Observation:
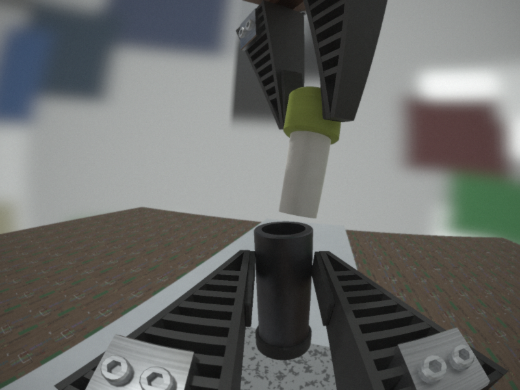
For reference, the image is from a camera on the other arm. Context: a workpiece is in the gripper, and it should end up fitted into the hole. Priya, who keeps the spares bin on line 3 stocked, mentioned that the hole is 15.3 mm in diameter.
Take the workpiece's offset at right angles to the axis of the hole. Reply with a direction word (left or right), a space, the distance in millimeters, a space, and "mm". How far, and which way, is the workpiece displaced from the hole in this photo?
right 5.0 mm
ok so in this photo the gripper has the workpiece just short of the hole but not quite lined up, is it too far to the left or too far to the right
too far to the right
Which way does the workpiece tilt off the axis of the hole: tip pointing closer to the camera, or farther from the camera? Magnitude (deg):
closer, 9°
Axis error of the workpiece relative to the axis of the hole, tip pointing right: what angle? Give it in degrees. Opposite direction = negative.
-12
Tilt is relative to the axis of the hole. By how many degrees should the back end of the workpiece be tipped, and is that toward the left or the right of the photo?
12°, toward the left.
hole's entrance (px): [283, 228]
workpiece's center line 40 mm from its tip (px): [314, 109]
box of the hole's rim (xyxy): [261, 222, 305, 235]
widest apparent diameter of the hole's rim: 44 px
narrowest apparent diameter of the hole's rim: 12 px
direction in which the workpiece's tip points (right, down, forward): [-0.18, 0.98, 0.00]
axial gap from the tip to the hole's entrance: 3.8 mm
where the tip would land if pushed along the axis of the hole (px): [297, 224]
